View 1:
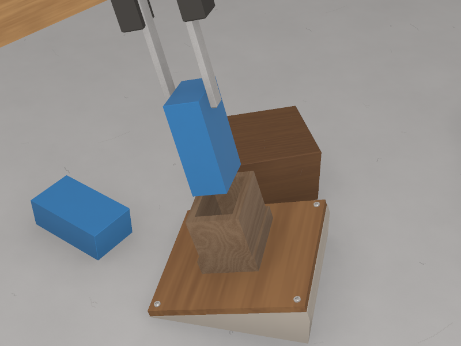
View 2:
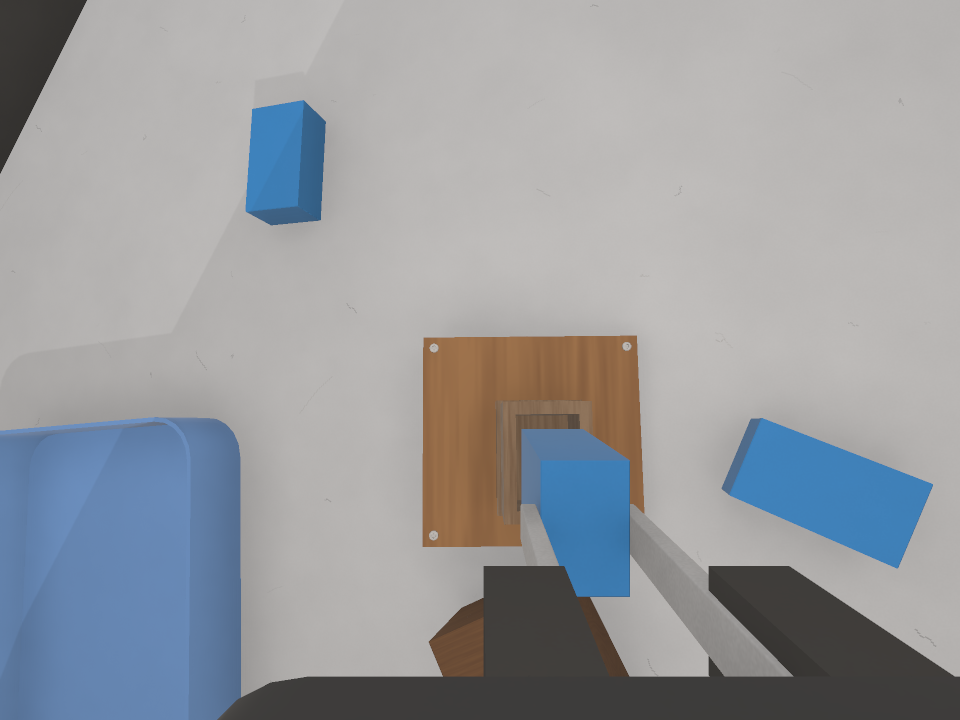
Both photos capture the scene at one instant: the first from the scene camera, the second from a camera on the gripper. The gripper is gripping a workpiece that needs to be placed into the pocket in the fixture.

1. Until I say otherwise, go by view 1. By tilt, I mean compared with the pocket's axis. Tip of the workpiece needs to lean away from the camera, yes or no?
Yes

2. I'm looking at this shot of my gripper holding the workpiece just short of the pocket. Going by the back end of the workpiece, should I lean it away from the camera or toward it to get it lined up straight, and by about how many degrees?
Toward the camera, 6.3°

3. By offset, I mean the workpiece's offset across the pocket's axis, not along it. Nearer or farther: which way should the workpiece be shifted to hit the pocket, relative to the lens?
Nearer

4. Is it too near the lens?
No

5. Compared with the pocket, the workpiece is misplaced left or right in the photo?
Right

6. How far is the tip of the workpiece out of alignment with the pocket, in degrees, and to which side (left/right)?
2.6 degrees, left

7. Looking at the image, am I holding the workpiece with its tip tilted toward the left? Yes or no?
Yes

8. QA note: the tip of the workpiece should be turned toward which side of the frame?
Right
